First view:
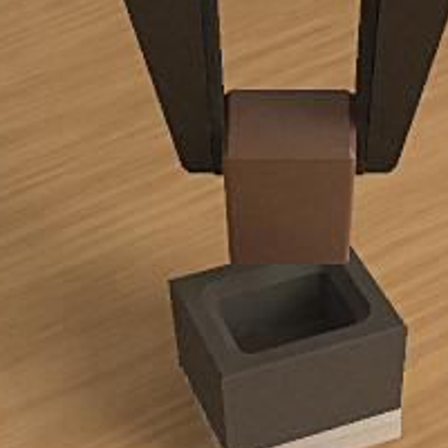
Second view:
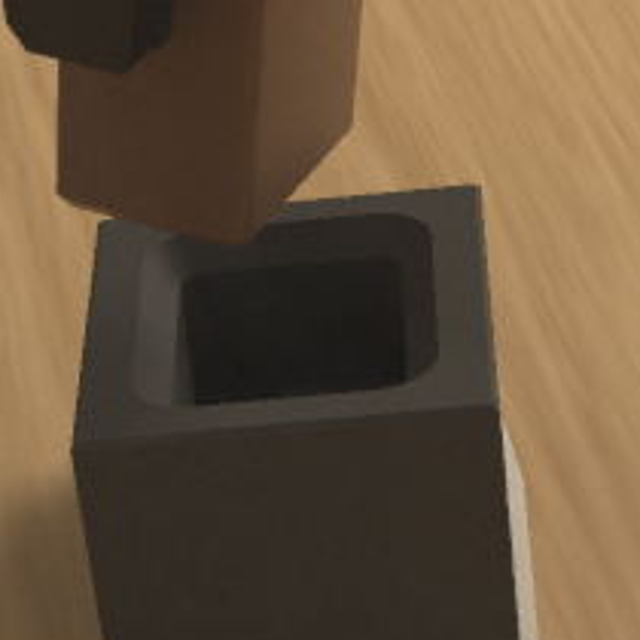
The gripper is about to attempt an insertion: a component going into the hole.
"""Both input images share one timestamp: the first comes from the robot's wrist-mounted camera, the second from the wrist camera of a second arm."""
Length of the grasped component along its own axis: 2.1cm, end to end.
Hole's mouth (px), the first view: [285, 301]
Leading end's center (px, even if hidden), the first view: [289, 236]
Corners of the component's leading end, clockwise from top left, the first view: [237, 210], [341, 210], [342, 264], [235, 264]
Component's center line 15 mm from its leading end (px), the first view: [289, 153]
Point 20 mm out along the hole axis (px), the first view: [282, 180]
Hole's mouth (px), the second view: [286, 306]
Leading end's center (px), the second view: [206, 171]
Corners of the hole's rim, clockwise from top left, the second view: [176, 246], [399, 224], [405, 370], [164, 393]
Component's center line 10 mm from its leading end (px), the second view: [214, 13]
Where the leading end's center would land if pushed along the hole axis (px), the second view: [223, 294]
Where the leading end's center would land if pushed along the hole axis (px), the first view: [290, 282]
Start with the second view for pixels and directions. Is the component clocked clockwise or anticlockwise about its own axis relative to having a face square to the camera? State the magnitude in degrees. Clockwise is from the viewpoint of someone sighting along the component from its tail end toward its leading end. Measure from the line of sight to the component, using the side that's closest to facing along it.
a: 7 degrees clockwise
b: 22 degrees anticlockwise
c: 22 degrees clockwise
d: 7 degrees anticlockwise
c
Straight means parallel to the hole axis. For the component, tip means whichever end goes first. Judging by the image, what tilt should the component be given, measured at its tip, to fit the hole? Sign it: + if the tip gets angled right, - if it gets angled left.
10°
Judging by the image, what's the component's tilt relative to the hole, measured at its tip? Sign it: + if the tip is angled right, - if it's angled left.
-10°
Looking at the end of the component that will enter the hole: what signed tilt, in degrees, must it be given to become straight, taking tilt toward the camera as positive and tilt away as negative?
4°
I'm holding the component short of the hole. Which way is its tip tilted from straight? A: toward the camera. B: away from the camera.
B
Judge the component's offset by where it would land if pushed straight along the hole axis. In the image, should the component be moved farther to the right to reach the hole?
Yes
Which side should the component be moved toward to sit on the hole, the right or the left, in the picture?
right
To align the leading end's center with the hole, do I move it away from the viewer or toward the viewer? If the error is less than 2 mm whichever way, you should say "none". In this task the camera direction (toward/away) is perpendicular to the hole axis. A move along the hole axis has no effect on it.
Toward
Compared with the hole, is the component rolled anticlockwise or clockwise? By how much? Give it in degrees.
22 degrees clockwise
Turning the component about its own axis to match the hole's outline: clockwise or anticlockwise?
Anticlockwise
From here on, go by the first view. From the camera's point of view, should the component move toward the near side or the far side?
Toward the near side.
